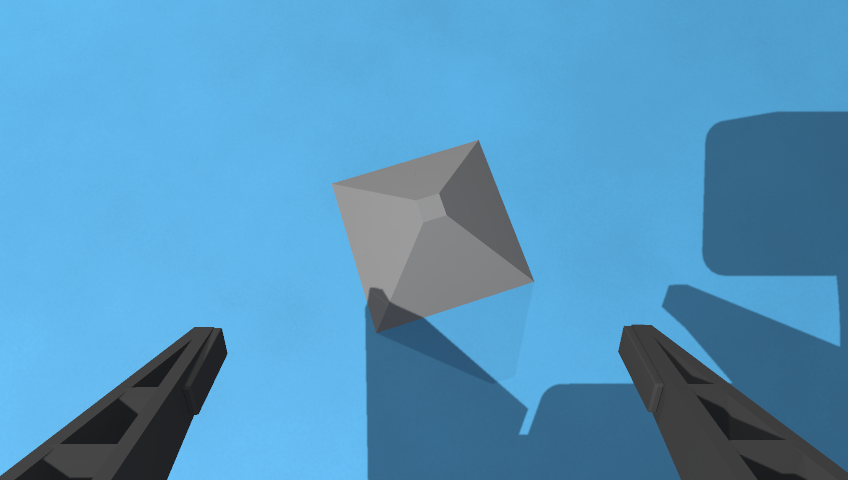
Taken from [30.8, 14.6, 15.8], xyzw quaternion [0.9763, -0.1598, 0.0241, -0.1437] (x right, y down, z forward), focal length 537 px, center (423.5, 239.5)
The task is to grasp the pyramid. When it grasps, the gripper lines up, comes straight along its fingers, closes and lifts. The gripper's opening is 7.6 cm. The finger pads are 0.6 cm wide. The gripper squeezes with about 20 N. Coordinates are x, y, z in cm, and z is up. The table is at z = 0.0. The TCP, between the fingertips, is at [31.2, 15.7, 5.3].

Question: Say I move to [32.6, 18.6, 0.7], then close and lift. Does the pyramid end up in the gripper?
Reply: No

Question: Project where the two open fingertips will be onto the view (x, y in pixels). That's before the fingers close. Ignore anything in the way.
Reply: [305, 244] and [565, 243]
